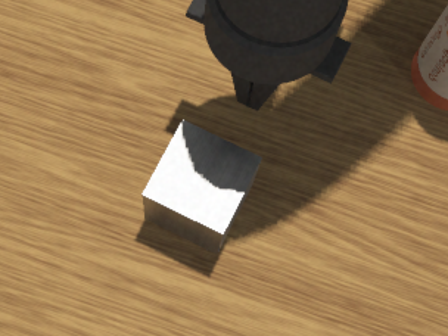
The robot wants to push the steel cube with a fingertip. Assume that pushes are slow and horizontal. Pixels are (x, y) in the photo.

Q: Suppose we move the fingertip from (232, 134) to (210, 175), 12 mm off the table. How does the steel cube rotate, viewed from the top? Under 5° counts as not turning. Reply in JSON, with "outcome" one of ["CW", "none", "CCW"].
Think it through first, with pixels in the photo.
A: In the photo, it goes mostly down.
The center of mass is at (200, 189). Projected to the push's height, it's at (199, 196).
The push's line passes through the center of mass.
Pushing down, through the center of mass, slides it with almost no turn.
Answer: {"outcome": "none"}
